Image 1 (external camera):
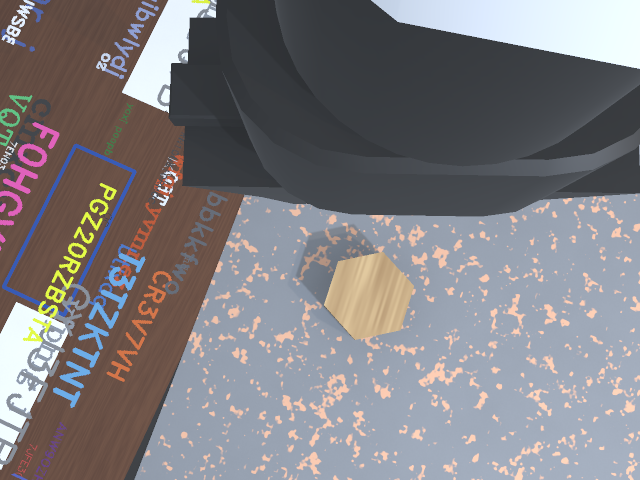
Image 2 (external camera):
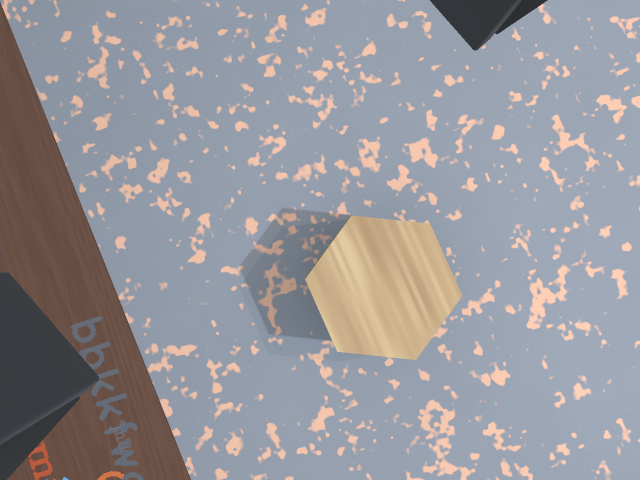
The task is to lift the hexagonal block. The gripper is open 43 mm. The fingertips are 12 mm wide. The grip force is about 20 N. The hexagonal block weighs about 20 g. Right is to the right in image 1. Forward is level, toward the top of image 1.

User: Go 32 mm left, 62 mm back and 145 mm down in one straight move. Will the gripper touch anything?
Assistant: Yes.
